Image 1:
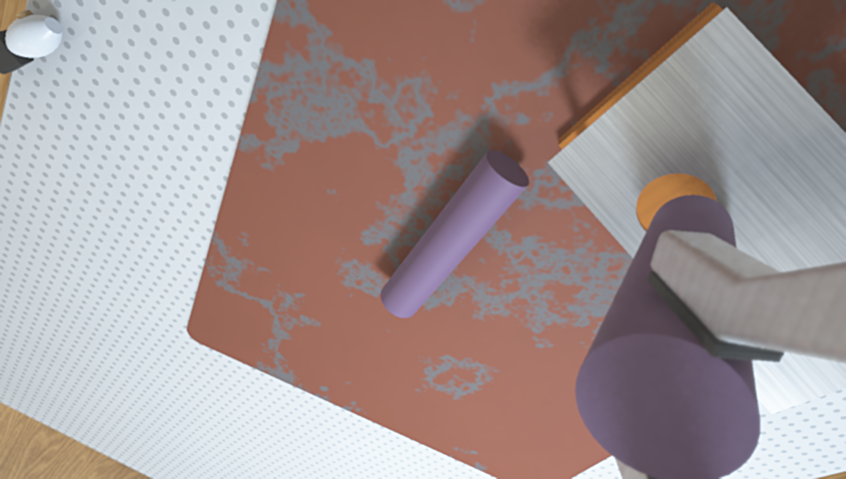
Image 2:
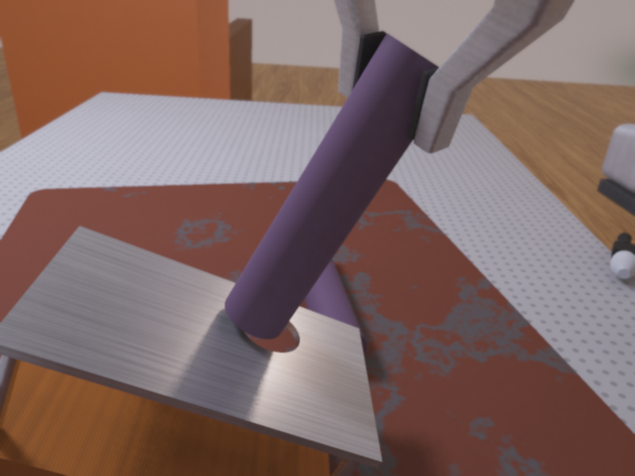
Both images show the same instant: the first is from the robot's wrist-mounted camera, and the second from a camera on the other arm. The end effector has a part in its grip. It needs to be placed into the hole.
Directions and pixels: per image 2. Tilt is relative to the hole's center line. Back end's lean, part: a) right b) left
a
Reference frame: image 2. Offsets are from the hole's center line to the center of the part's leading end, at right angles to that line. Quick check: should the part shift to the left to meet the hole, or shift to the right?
It should shift to the right.
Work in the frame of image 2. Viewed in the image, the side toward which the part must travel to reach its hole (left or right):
Right
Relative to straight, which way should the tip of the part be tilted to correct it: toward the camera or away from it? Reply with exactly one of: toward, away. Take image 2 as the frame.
away
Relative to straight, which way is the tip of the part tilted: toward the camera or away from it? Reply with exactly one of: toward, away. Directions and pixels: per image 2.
toward
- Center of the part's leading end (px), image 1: (690, 230)
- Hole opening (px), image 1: (675, 208)
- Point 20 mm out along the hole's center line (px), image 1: (675, 226)
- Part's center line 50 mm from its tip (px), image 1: (681, 280)
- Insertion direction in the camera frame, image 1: [0.45, -0.33, 0.83]
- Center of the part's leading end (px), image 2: (253, 315)
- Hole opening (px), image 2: (270, 329)
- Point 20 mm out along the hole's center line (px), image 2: (292, 288)
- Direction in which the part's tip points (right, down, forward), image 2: [-0.51, 0.77, 0.38]
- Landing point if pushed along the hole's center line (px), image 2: (250, 321)
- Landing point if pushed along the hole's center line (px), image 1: (690, 227)
